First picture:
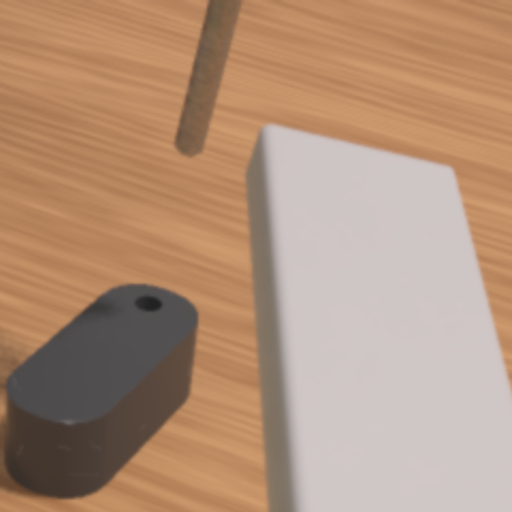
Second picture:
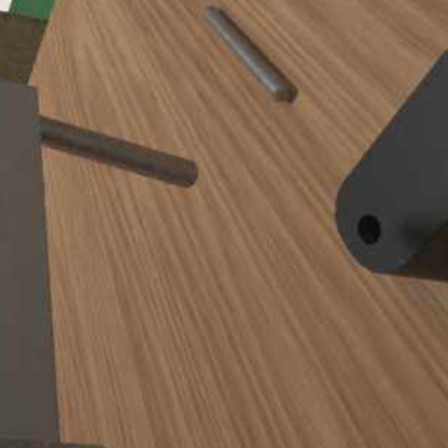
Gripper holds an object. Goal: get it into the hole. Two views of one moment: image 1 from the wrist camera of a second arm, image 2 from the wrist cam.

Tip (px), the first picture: (187, 150)
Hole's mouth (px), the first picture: (148, 303)
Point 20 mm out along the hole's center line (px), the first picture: (155, 229)
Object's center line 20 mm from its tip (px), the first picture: (208, 67)
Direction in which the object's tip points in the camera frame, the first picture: [-0.21, 0.66, 0.72]
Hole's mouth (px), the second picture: (369, 229)
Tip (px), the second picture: (193, 175)
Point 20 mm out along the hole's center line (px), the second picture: (292, 218)
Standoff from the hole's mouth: 42.6 mm
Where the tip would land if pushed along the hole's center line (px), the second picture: (356, 201)
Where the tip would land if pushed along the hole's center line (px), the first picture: (170, 316)
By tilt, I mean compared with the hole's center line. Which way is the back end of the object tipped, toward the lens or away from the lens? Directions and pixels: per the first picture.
Toward the lens
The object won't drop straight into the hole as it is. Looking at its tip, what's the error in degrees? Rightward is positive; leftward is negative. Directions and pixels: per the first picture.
-7°
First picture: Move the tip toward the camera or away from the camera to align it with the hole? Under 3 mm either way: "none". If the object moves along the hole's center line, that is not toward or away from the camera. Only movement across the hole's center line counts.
Away
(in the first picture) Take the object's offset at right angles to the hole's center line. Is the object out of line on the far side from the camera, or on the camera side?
On the camera side, 4.6 mm.
